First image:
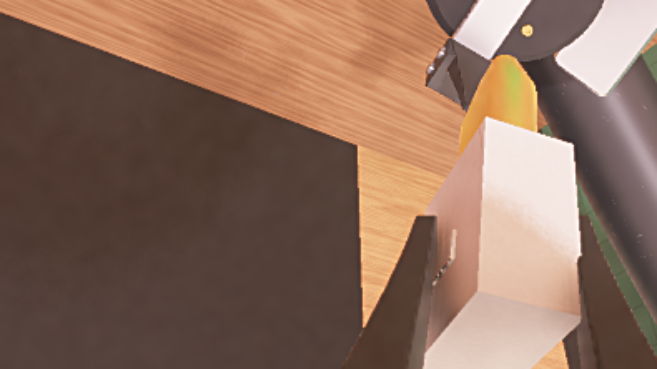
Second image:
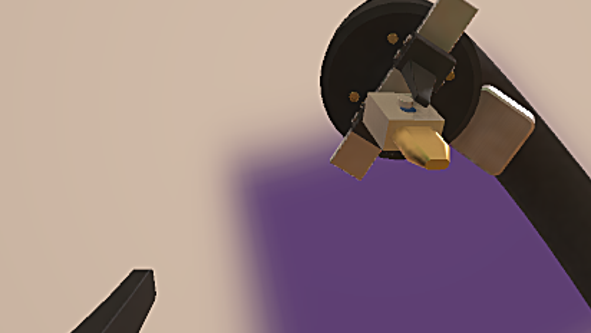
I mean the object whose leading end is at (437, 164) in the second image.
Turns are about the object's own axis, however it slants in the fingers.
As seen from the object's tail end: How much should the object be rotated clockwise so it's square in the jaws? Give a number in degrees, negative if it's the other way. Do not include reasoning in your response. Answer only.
-24
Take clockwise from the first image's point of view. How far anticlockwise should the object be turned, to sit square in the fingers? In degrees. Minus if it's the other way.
24
